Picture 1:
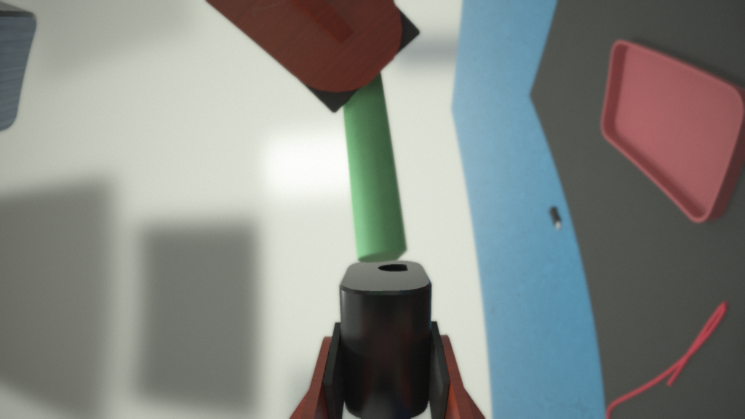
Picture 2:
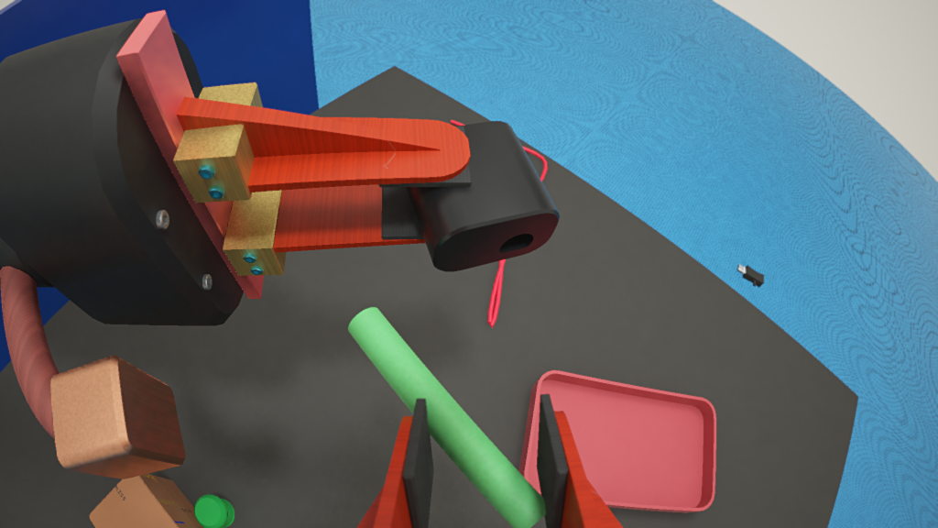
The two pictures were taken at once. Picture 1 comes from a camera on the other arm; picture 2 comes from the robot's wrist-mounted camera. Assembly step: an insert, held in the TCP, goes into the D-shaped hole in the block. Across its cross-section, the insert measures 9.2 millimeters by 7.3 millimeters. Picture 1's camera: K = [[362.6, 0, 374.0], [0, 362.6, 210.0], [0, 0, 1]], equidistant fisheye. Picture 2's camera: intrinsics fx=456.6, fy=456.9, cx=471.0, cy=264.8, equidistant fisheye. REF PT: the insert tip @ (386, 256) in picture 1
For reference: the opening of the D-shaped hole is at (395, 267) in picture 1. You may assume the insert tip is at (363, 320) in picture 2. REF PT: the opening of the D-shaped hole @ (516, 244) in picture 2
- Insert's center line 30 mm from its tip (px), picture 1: (366, 97)
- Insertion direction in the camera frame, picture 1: [0.02, 1.00, 0.06]
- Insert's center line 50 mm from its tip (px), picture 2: (498, 480)
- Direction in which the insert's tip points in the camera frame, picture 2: [-0.65, -0.65, 0.39]
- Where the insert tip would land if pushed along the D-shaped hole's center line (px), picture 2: (352, 278)
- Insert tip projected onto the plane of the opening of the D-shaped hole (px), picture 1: (387, 328)
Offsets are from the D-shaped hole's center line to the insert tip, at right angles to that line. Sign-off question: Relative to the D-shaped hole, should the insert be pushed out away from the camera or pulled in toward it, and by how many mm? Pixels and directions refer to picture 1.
Out away from the camera, 47 mm
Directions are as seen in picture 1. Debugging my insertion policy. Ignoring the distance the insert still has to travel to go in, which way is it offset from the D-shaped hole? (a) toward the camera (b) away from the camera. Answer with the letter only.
a
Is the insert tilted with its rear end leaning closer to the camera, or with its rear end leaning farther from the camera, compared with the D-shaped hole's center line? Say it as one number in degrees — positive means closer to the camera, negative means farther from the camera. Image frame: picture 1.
-20
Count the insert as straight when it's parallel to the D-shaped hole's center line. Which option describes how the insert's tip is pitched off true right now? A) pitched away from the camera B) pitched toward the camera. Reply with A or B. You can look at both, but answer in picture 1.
B
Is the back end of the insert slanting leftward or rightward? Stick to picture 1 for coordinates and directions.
It slants leftward.
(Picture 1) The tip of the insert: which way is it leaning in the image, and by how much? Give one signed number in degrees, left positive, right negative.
-6°
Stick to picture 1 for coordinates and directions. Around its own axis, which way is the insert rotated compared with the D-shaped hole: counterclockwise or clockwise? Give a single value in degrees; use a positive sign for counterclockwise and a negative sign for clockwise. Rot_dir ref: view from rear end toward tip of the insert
10
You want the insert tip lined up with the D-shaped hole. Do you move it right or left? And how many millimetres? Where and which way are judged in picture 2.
Right, 45 mm
